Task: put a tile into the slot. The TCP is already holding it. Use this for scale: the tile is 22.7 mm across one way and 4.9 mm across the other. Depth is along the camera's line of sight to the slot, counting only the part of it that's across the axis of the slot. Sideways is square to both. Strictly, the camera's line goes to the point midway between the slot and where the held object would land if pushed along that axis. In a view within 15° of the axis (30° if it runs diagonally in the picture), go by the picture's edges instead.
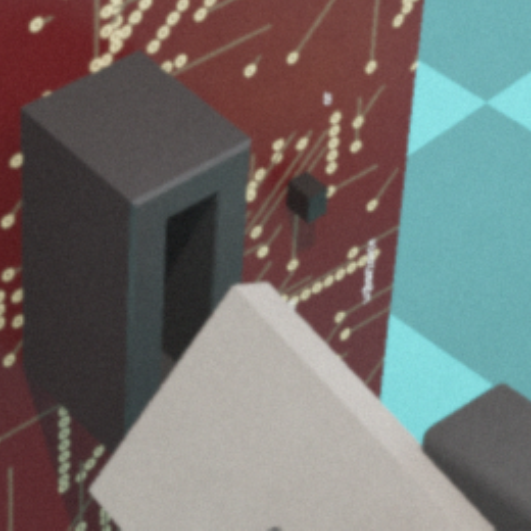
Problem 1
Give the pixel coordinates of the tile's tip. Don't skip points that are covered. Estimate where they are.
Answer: (176, 385)
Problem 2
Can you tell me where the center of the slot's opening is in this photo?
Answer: (188, 308)
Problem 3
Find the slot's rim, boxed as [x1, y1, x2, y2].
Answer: [160, 192, 218, 419]
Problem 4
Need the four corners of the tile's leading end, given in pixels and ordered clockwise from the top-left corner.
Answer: (232, 283), (266, 280), (122, 482), (87, 489)
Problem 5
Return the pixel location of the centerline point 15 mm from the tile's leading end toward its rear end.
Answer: (293, 517)
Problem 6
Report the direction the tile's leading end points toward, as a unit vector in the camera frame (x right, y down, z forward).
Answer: [-0.62, -0.61, 0.49]
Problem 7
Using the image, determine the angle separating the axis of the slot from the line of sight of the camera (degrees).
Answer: 58 degrees
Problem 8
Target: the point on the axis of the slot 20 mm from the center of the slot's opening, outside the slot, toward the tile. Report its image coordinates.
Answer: (349, 450)
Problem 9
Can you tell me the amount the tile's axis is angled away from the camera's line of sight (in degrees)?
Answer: 68 degrees
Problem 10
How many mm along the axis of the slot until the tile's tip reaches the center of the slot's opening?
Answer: 5 mm
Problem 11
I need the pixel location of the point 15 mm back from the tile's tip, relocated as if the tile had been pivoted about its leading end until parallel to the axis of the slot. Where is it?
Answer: (297, 496)
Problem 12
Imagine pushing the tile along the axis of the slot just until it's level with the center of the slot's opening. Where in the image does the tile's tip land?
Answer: (140, 353)
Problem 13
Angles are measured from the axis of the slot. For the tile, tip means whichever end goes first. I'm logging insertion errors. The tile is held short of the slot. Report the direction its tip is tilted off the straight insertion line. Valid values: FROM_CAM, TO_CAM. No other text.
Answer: TO_CAM
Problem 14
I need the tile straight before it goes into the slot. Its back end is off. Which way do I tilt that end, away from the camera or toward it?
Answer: Toward the camera.
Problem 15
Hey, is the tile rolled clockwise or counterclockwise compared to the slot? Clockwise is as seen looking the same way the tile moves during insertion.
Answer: clockwise
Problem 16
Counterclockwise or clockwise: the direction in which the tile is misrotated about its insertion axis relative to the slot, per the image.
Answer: clockwise
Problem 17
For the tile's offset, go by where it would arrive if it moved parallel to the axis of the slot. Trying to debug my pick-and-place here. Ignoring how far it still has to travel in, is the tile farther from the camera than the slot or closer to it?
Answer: Closer
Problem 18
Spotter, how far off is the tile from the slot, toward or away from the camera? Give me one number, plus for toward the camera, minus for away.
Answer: +1 mm
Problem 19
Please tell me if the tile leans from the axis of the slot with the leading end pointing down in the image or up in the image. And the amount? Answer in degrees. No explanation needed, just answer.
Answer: up, 6 degrees
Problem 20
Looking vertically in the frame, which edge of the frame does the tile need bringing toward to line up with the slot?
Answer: The top edge
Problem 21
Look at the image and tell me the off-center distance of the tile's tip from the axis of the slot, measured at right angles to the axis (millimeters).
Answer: 6 mm
